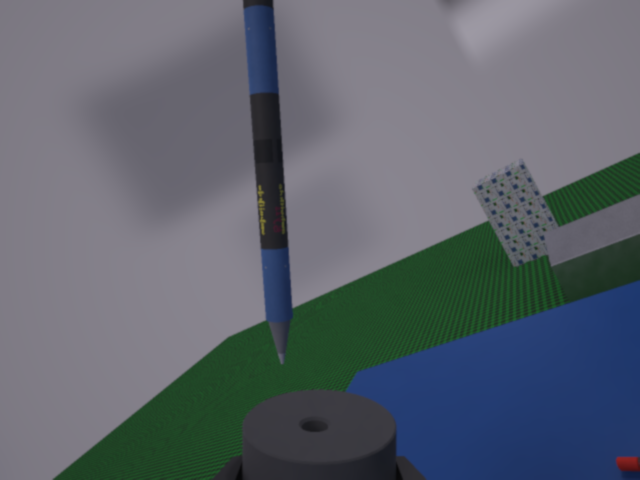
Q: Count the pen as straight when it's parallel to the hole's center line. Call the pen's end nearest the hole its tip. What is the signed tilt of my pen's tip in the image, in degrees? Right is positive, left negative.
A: 3°
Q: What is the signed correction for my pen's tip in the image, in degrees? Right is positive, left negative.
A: -3°
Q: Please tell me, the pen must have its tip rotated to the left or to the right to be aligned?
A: To the left.
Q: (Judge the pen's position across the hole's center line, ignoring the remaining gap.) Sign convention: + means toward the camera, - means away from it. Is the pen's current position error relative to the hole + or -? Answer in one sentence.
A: The error is +.
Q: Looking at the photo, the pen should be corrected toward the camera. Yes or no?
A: No
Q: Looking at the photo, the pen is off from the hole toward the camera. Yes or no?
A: Yes
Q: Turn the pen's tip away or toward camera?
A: toward
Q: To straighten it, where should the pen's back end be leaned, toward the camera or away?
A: It should be leaned away from the camera.
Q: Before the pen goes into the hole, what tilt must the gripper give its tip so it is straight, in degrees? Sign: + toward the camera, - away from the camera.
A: +5°
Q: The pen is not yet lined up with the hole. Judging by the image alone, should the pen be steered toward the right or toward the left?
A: Toward the right
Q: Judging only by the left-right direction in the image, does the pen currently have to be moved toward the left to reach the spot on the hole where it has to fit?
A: No
